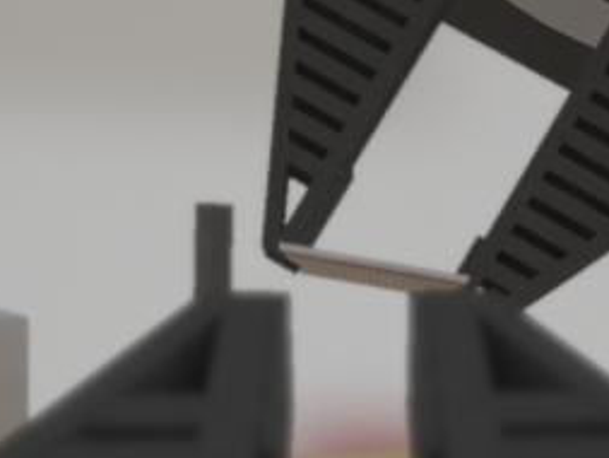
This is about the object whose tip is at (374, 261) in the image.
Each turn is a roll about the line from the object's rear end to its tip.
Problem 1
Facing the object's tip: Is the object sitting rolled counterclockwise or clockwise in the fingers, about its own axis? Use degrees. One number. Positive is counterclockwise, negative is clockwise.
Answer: 20

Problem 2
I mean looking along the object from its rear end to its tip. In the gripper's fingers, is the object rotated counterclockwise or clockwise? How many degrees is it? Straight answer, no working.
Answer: 20 deg clockwise
